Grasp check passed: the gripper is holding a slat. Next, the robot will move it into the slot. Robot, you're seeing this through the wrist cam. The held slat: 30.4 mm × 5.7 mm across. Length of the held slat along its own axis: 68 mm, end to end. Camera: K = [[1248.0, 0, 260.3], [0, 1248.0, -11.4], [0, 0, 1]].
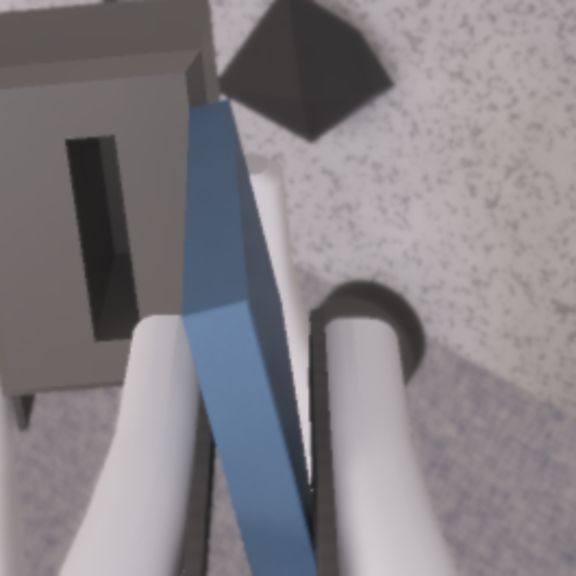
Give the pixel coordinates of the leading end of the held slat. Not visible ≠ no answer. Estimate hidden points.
[236, 206]

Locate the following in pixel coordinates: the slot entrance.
[104, 241]

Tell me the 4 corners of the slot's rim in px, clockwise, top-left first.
[64, 139], [114, 134], [142, 338], [94, 342]

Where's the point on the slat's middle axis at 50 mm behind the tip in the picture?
[250, 375]

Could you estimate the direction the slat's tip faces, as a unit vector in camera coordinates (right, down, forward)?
[-0.05, -0.16, 0.99]

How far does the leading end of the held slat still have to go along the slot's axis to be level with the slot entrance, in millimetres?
1.7 mm

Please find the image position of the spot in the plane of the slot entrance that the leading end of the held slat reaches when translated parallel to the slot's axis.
[236, 201]

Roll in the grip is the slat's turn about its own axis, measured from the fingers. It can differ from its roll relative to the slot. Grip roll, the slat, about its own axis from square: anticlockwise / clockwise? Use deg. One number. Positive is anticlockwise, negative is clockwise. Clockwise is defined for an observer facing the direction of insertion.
15

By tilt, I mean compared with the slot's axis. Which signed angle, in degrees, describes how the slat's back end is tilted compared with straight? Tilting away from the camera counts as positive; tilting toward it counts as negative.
-6°

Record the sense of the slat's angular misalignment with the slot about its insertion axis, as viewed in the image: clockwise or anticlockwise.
anticlockwise

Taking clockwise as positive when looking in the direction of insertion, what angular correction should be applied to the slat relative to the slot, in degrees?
8°

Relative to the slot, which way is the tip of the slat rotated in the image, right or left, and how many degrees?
Left, 2 degrees

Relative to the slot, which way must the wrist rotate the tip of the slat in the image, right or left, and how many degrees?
Right, 2 degrees

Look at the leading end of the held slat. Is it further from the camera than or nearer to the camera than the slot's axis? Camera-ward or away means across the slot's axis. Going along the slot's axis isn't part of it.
Nearer

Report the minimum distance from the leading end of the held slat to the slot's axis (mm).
19.6 mm
